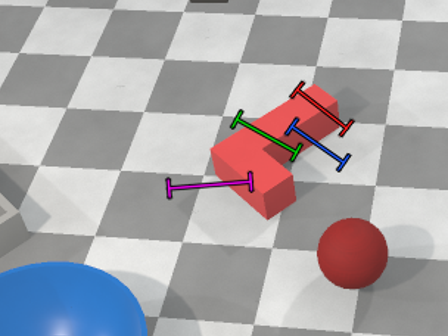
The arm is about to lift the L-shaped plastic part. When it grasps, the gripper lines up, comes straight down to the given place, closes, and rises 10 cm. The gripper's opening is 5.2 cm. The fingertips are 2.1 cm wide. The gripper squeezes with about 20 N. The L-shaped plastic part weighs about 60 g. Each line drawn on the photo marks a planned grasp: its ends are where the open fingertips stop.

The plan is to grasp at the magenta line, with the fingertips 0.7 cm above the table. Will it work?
No
